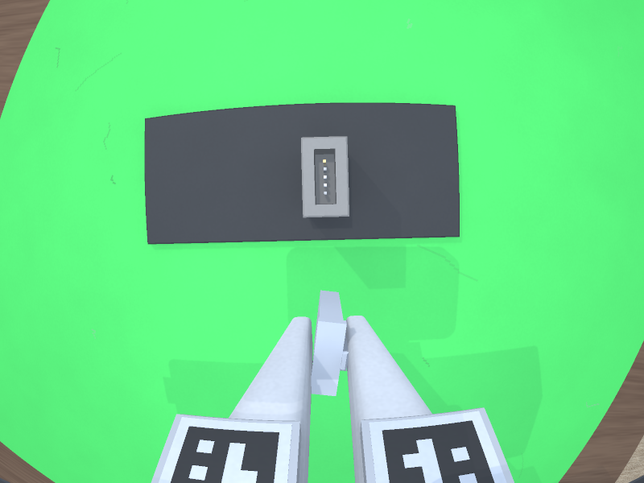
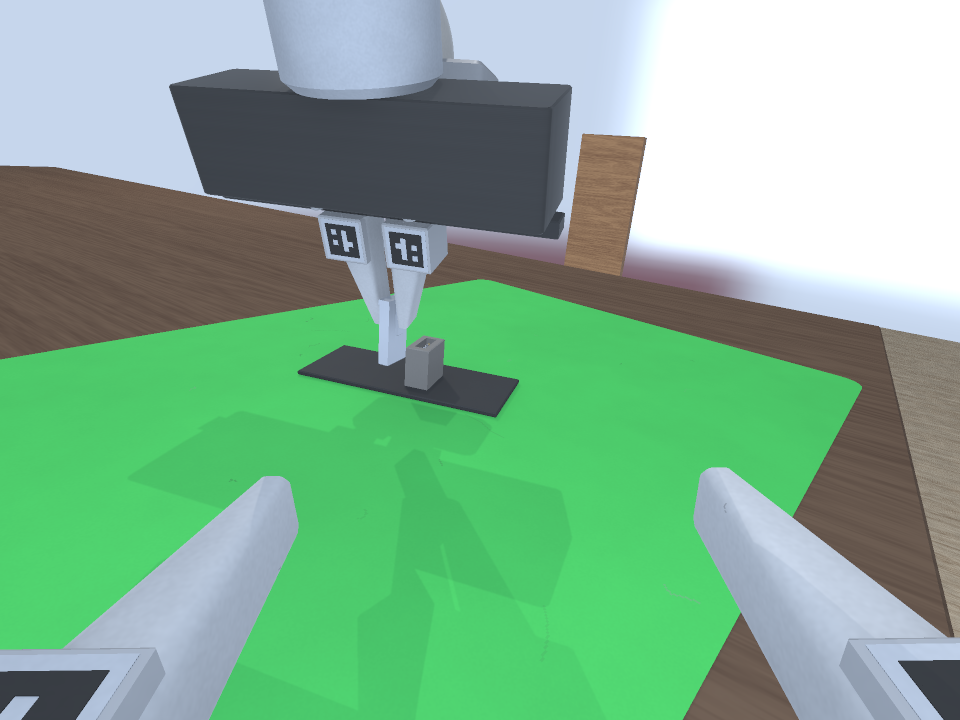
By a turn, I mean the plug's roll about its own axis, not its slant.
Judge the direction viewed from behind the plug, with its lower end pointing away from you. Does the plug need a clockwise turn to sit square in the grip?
No
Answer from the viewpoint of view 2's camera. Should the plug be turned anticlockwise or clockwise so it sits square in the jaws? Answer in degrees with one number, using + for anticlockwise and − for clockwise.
8
